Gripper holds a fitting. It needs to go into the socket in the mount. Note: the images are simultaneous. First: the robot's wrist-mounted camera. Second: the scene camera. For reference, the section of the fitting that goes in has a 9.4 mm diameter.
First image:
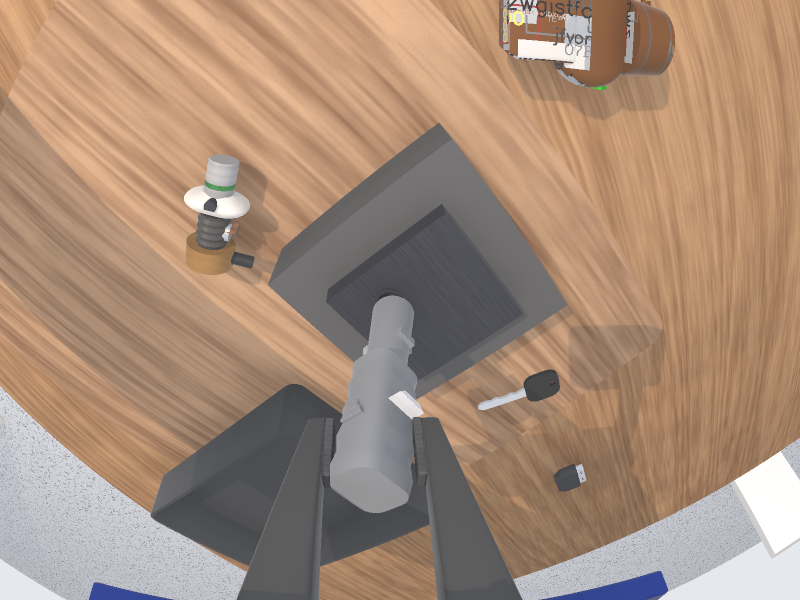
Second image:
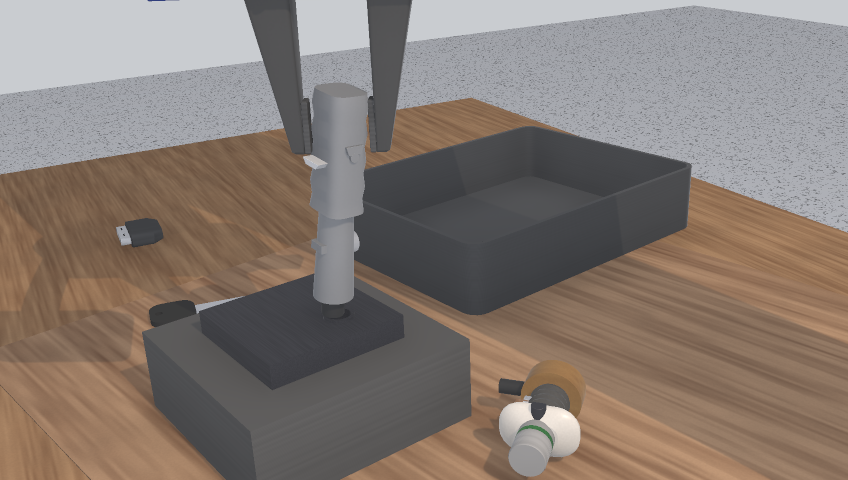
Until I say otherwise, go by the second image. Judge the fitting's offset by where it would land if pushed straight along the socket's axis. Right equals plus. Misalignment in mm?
-2 mm
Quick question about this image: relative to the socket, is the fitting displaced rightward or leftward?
It's displaced leftward.
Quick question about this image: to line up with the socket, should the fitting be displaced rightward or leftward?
It should be displaced rightward.
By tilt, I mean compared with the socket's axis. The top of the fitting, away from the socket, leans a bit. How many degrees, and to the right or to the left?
6° to the right
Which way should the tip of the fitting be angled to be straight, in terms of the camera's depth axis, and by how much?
Toward the camera, 4°
